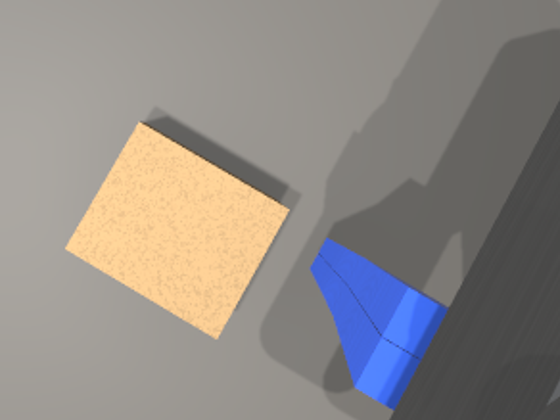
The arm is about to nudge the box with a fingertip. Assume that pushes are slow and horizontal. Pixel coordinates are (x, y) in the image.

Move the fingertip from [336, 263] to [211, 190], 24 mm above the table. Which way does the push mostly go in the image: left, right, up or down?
left

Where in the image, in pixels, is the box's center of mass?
[177, 222]

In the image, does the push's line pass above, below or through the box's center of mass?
Above it

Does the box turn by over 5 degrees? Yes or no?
Yes
